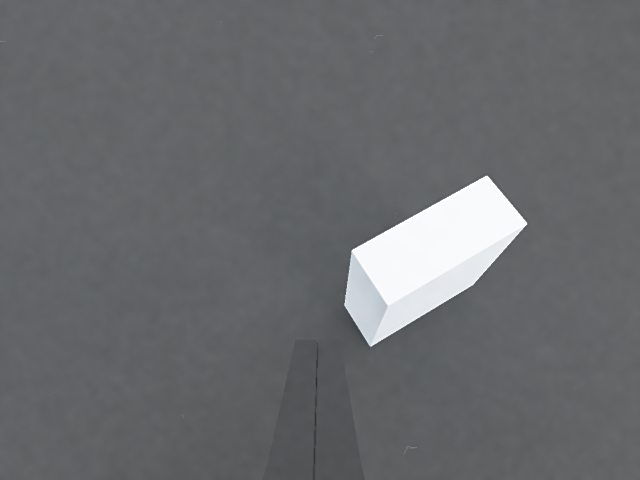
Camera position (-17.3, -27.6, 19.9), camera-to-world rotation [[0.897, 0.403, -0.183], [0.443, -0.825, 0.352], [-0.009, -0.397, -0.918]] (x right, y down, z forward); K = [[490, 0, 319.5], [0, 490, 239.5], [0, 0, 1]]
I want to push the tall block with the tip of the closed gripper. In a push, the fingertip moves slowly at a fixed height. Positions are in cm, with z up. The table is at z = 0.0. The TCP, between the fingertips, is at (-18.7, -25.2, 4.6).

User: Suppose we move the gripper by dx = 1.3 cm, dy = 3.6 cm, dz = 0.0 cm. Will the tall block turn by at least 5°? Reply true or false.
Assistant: false

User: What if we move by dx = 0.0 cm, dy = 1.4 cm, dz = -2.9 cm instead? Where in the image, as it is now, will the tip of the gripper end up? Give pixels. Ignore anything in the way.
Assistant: (335, 334)

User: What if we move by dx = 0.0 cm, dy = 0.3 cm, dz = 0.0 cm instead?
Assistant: (321, 345)

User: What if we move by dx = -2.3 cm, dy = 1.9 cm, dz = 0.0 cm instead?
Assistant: (280, 270)

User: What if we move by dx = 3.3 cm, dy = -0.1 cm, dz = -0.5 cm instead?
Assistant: (413, 408)
